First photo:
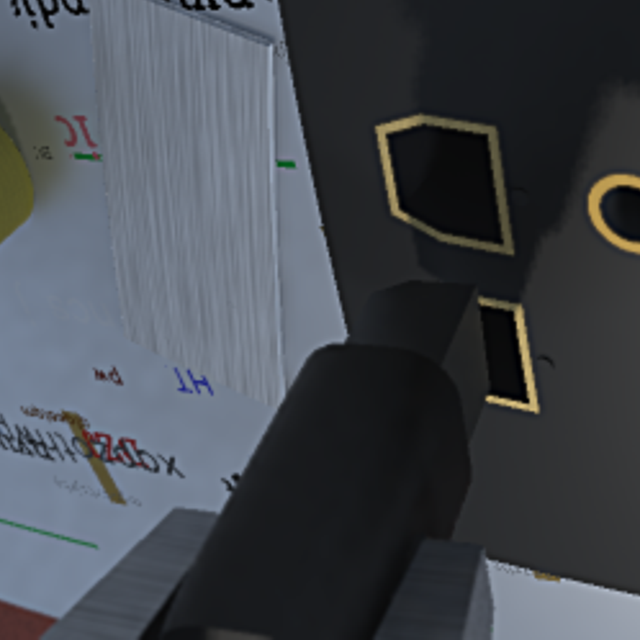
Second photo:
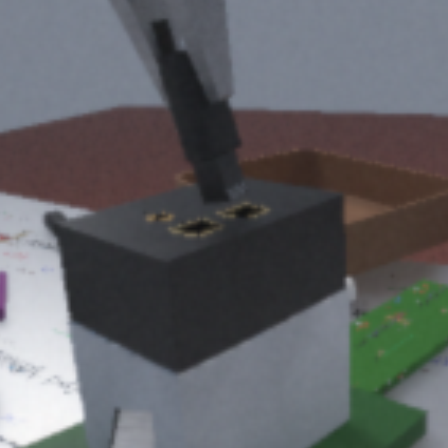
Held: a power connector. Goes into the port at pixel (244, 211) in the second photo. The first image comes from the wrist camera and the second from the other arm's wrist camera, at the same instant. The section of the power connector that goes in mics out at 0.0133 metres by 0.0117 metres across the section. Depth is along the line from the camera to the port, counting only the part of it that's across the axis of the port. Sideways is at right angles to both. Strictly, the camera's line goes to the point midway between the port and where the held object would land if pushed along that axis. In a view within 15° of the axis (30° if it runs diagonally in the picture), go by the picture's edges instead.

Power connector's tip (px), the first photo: (430, 332)
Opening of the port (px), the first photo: (472, 348)
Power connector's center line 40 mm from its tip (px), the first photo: (313, 591)
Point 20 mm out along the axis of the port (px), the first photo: (392, 466)
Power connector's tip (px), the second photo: (228, 197)
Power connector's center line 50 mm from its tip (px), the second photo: (186, 62)
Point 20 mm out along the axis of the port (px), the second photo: (241, 158)
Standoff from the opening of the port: 7.4 mm
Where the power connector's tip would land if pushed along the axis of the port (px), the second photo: (229, 217)
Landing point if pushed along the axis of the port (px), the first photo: (460, 291)
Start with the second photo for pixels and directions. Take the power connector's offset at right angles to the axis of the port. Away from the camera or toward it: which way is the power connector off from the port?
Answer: toward
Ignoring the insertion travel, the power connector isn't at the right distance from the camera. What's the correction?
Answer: Move it farther from the camera.
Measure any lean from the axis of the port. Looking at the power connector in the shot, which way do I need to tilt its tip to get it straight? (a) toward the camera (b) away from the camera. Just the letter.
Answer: b
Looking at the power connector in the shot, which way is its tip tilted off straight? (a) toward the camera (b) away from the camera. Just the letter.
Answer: a
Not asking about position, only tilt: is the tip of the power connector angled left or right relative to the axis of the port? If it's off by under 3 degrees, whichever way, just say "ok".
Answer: Right
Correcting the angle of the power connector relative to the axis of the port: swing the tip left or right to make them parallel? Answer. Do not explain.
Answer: Left
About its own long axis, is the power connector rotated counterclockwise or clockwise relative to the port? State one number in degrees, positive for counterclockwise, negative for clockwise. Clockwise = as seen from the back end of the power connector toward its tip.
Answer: 0
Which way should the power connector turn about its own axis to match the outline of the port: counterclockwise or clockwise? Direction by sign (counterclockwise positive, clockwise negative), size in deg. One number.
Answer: 0
